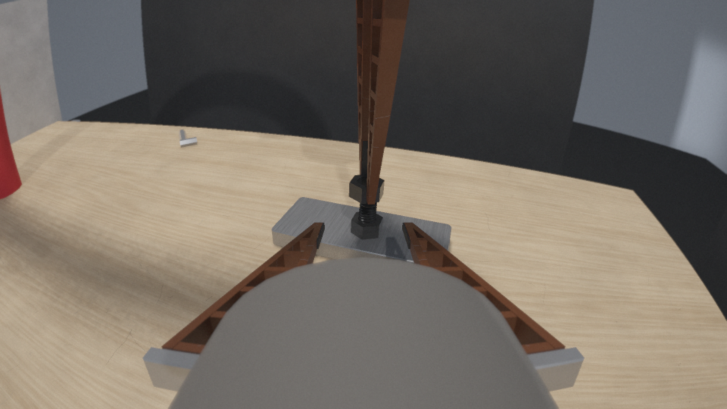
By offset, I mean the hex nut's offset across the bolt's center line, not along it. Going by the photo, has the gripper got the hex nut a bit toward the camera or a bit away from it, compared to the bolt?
A bit toward the camera, 7 mm.
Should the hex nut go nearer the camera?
No
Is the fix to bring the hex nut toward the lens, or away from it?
Away from the lens, 7 mm.
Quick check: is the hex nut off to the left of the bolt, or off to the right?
It's off to the left.
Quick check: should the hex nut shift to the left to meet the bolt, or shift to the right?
It should shift to the right.
